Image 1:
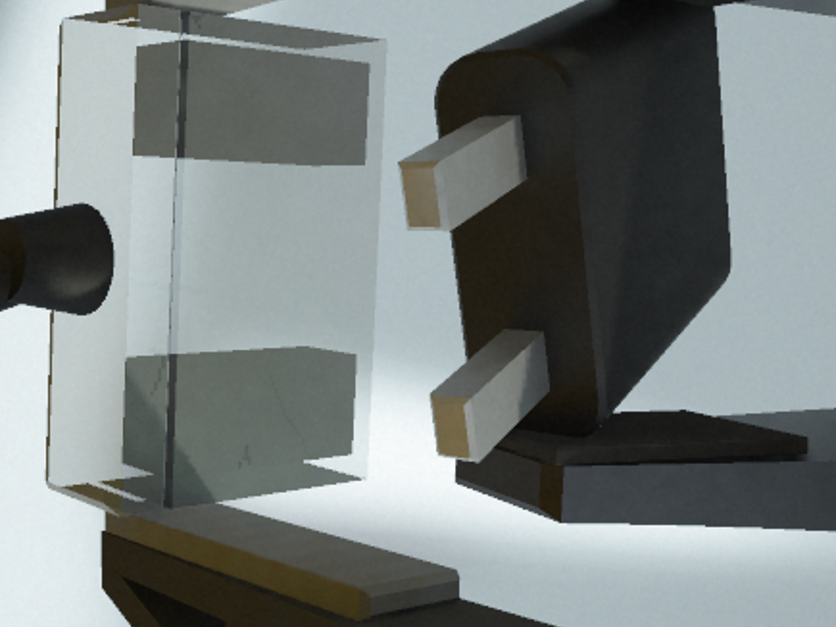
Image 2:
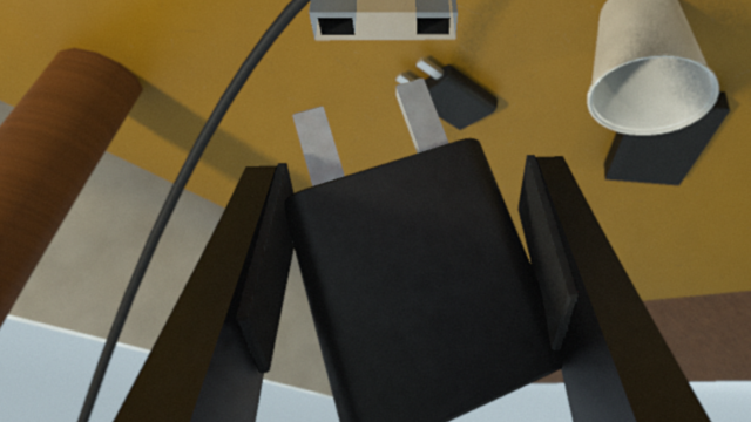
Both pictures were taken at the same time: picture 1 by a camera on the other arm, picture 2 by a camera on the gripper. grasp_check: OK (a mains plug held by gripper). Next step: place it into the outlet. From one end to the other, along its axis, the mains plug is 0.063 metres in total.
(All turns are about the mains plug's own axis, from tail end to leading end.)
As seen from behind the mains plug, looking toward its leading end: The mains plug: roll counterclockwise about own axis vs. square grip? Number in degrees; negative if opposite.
-2.0

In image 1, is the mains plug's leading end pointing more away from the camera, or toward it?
toward

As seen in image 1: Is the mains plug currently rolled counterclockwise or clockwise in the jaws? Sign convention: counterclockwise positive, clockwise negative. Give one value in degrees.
2.0

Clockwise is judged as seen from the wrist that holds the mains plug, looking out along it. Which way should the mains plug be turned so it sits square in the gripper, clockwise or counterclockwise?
counterclockwise
